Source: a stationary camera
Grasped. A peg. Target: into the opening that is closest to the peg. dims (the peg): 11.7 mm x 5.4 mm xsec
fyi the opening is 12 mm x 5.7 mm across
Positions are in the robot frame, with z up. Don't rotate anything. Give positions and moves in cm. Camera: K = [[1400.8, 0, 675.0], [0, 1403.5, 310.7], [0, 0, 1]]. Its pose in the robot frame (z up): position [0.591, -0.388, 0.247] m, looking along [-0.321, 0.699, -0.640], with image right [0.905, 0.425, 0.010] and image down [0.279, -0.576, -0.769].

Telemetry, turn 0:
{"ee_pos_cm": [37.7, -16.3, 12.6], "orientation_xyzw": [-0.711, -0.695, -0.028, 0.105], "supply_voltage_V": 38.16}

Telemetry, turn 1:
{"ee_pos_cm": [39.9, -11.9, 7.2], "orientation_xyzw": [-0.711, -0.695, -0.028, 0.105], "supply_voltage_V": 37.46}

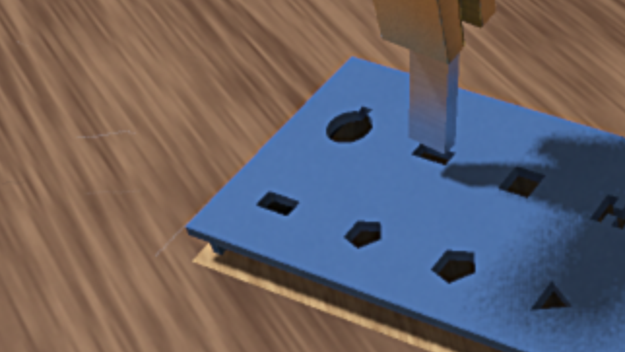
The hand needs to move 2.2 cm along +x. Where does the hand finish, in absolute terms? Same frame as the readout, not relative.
[42.1, -11.9, 7.2]

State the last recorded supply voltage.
37.46 V
